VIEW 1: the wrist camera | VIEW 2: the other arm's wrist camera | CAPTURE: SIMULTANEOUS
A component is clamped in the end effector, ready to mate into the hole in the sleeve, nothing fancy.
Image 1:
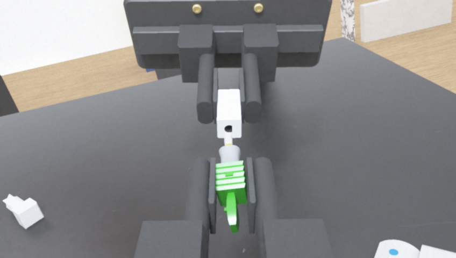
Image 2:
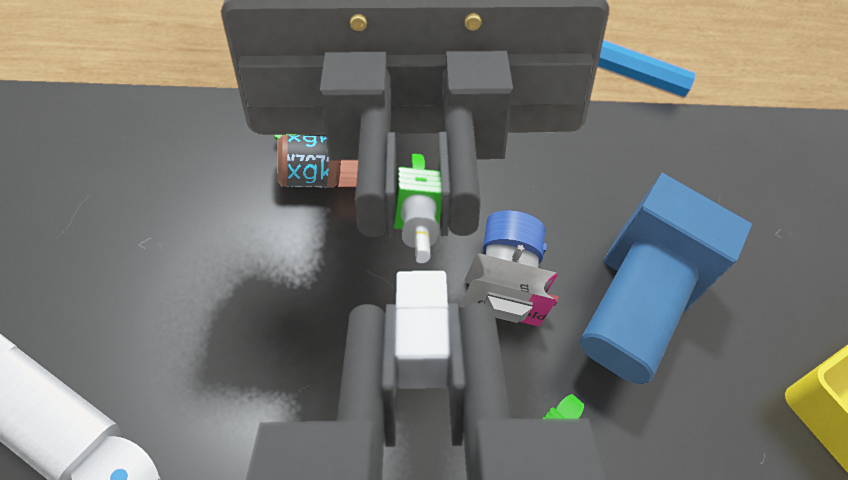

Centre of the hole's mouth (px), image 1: [229, 128]
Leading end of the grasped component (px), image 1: [228, 135]
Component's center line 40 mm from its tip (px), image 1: [233, 217]
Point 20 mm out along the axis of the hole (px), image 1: [229, 160]
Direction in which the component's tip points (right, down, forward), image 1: [-0.04, -0.73, 0.69]
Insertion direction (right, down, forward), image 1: [-0.01, -0.65, 0.76]
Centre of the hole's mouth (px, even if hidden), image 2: [421, 288]
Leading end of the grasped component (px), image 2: [421, 256]
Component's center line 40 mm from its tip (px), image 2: [415, 171]
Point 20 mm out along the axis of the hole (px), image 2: [420, 231]
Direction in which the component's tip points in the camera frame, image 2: [0.04, 0.58, -0.81]
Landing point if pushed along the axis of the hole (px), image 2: [422, 279]
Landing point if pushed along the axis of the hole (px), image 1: [228, 124]
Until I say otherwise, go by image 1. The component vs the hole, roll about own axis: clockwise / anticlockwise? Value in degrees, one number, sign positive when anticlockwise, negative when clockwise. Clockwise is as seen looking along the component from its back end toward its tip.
8
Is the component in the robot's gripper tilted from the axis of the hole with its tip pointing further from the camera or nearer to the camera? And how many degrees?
Nearer, 6°
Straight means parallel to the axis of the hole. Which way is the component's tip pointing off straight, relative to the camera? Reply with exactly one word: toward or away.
toward
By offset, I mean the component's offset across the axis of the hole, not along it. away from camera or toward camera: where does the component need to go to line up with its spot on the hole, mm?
away from camera, 2.9 mm
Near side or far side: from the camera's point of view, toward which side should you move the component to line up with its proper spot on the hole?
Far side
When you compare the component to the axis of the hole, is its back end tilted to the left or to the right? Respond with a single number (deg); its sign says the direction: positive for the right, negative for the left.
2
